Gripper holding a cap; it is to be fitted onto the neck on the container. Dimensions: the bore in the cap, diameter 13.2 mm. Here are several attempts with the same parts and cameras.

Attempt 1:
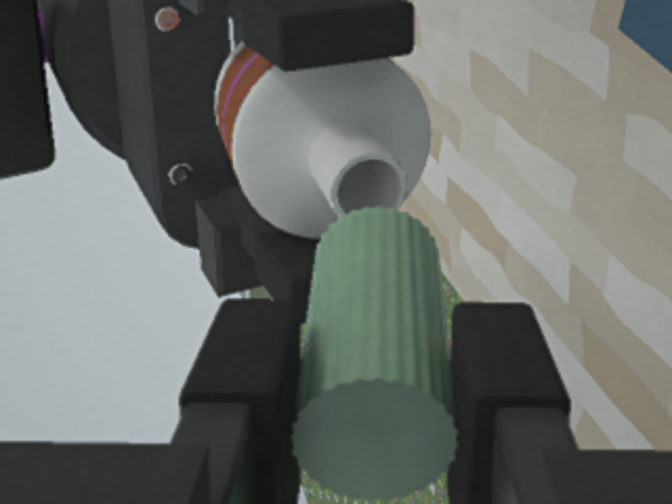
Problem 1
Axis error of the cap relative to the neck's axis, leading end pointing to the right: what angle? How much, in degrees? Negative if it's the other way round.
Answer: 18
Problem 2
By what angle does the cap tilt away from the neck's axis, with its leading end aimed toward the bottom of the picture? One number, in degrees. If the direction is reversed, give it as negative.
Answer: -7
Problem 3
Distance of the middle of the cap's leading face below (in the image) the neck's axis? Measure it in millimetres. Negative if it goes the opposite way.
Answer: 2.7
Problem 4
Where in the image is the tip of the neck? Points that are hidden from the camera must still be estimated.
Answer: (369, 190)
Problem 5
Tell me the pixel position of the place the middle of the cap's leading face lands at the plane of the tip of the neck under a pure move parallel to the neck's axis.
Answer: (345, 209)

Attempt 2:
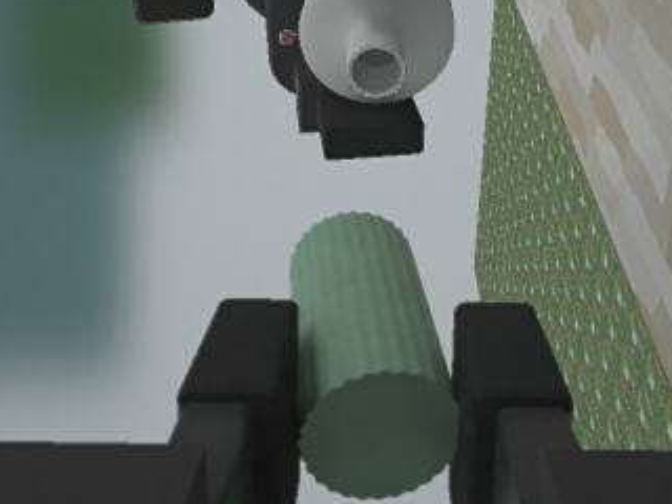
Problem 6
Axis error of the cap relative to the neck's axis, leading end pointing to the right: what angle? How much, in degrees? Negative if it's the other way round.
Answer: -8
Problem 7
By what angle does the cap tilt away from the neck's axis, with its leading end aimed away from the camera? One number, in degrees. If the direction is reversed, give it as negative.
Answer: 6
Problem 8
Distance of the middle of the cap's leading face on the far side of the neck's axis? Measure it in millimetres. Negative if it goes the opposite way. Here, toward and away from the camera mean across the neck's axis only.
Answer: -1.1
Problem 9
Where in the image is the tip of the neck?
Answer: (376, 71)
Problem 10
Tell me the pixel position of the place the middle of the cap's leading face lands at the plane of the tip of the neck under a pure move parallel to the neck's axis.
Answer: (363, 66)

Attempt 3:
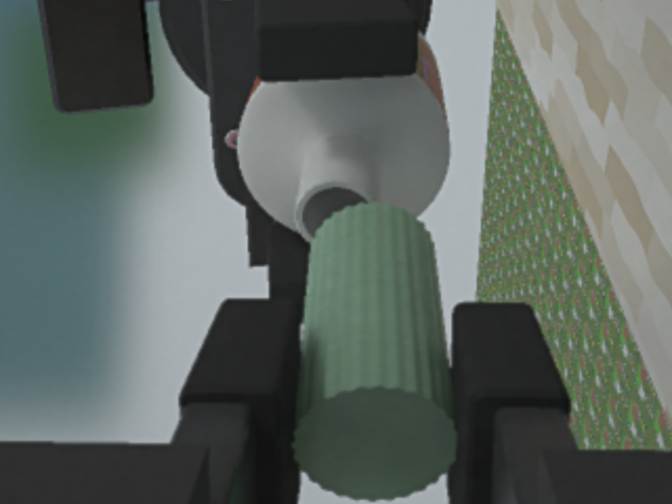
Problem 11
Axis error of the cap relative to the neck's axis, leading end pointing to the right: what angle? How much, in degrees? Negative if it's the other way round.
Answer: -2
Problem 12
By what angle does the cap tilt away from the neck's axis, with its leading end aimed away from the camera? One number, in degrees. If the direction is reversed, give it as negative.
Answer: -3
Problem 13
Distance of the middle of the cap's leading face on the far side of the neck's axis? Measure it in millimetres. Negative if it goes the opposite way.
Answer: -0.7
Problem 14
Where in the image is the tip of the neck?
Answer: (337, 217)
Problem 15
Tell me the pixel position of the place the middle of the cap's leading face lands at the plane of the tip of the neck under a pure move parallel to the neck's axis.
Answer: (373, 215)

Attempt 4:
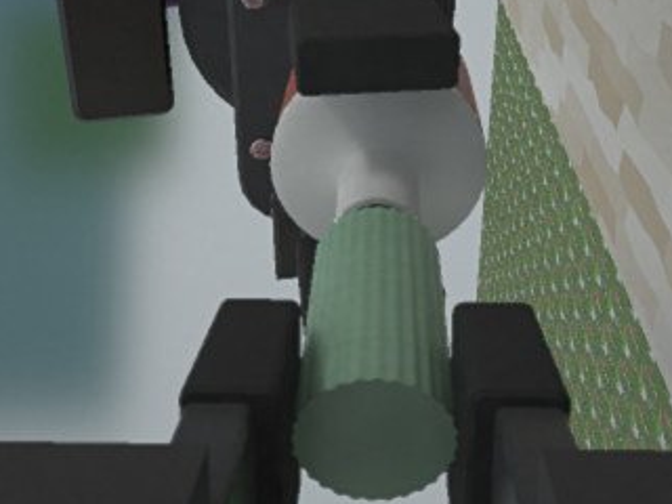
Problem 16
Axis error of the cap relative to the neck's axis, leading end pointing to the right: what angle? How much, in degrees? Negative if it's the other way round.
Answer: 0
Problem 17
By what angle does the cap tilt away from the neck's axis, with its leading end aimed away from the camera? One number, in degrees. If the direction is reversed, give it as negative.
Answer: 0
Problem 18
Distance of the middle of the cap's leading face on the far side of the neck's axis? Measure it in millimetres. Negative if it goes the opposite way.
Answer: 0.0
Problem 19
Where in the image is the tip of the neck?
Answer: (378, 234)
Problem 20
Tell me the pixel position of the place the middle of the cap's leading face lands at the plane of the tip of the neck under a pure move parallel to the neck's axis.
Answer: (378, 234)
